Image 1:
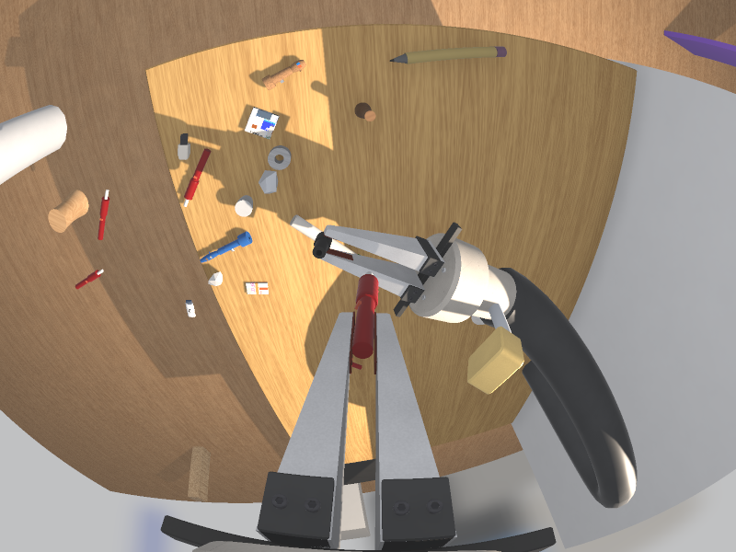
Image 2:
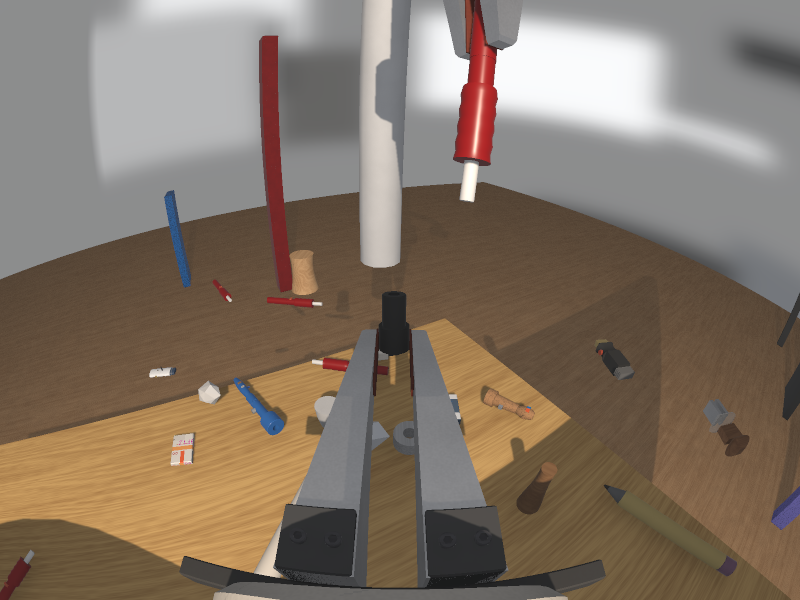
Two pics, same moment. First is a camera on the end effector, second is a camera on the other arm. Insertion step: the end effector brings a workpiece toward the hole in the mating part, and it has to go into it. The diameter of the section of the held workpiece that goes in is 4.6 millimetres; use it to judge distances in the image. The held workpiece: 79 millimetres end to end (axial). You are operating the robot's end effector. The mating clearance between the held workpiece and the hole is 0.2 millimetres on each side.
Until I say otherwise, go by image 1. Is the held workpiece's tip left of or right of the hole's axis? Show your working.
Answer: Tip at (369, 274), hole at (318, 252)
Gap along the axis ≈ 38.8 mm
Pushed straight in, it lands at (371, 247)
Its miss has a component of 49.8 px right
Scale that way ≈ 1.35 px/mm
Offset = 49.8 / 1.35 = 36.9 mm
Answer: Right

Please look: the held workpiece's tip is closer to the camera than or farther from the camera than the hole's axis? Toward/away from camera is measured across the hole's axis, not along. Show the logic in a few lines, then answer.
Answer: Image 1: tip at (369, 274), hole at (318, 252)
Image 2: tip at (466, 201), hole at (394, 294)
Let g be the gap along the axis, d the offset away from image 1's camera, and s the offset to the right in image 1
s ≈ 36.9 mm
In image 1 it looks 1.6 mm out along the axis: 0.49 g + 0.86 d - 0.13 s = 1.6
In image 2 it looks 28.8 mm out along the axis: 0.96 g - 0.06 d - 0.26 s = 28.8
Solving: g = 39.1 mm, d = -14.8 mm
Answer: Closer

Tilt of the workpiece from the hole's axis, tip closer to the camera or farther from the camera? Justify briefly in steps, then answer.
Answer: If it were straight, the workpiece would be seen about 31° from end-on
It's seen about 24° from end-on
Its rear end leans 31 - 24 = 7° closer to the camera, so its tip points farther from the camera
Answer: Farther

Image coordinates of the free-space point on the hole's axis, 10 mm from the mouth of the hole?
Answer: (316, 259)

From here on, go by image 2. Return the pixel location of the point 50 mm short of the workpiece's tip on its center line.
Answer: (483, 57)

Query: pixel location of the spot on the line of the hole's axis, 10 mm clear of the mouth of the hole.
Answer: (394, 270)

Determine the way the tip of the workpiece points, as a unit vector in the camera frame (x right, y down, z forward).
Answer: [-0.13, 0.97, 0.22]

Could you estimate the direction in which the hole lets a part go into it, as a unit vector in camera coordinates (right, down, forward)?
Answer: [-0.01, 0.96, 0.28]

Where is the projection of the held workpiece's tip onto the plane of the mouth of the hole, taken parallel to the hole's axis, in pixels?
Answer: (461, 320)
